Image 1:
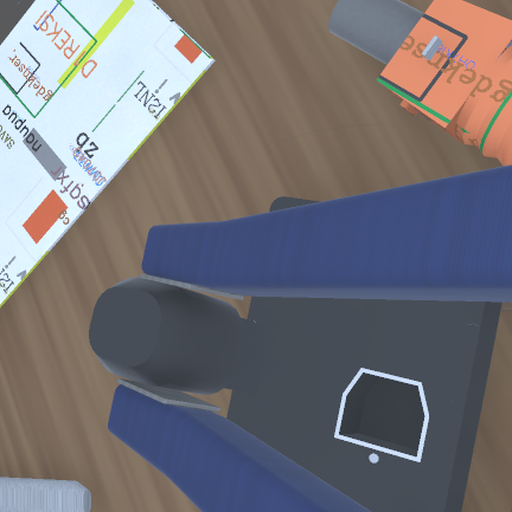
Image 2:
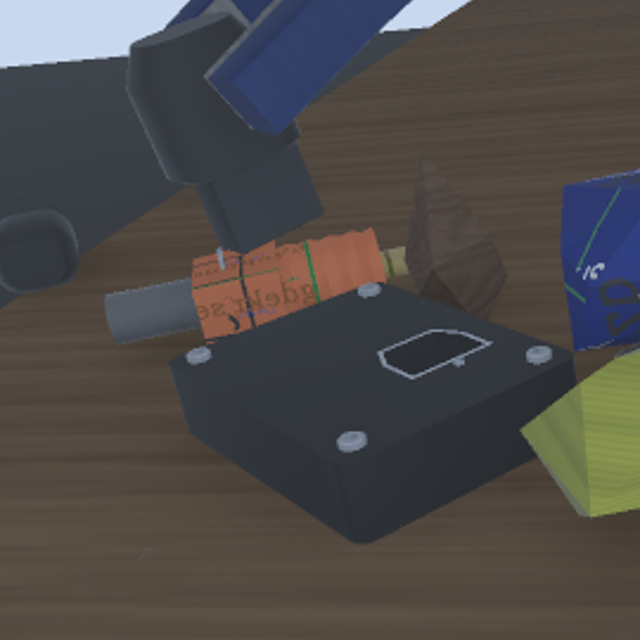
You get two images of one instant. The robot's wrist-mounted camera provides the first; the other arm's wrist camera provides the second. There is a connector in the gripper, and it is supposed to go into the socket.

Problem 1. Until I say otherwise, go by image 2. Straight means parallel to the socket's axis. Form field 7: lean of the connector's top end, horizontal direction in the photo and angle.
Left, 9°
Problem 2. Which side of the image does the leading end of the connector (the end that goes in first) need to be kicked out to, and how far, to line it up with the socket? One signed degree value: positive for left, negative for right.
9°
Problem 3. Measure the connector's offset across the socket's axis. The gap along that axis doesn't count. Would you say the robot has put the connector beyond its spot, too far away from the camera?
No
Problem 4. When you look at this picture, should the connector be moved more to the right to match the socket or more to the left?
right
